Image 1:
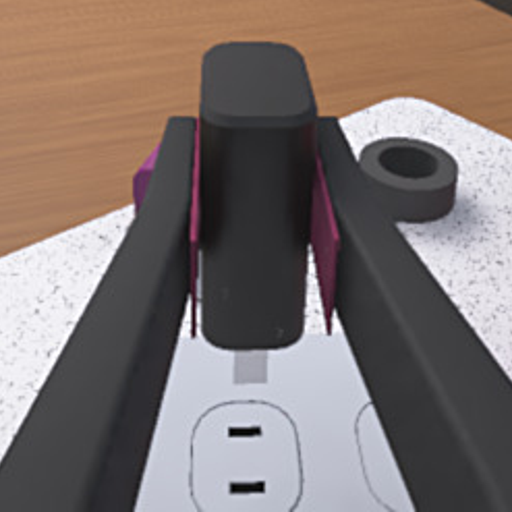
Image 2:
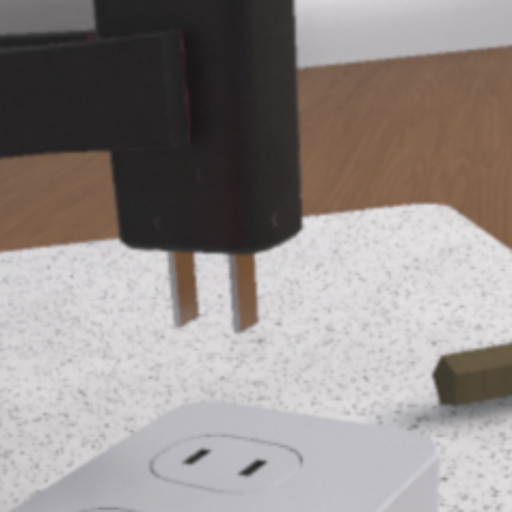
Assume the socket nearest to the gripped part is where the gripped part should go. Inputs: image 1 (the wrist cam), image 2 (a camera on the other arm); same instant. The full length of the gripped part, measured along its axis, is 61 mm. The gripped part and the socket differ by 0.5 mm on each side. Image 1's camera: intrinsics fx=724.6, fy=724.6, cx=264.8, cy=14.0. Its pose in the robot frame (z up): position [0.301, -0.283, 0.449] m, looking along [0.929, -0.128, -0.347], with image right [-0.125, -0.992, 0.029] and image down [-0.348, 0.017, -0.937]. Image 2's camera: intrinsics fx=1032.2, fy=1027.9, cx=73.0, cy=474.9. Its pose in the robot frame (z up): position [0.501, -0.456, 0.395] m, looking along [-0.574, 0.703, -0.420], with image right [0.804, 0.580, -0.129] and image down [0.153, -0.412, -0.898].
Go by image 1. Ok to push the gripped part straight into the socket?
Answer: Yes. It's lined up and straight, so push it straight in.
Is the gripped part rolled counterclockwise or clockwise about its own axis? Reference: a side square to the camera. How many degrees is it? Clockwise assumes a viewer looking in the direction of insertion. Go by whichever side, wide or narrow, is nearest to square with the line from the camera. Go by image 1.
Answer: counterclockwise, 3°
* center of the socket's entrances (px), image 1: (245, 458)
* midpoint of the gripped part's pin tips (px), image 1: (248, 355)
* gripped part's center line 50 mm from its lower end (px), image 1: (254, 132)
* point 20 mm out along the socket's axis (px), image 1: (247, 386)
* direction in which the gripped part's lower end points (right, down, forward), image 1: [-0.03, 0.94, 0.35]
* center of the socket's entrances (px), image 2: (224, 462)
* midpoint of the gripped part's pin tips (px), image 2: (215, 326)
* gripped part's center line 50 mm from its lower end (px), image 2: (193, 30)
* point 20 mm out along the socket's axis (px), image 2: (217, 365)
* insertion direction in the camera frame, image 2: [0.13, 0.90, 0.42]
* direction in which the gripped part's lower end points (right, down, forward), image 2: [0.13, 0.90, 0.42]
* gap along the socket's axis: 28 mm
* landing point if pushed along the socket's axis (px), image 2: (226, 462)
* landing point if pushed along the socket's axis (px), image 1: (245, 457)
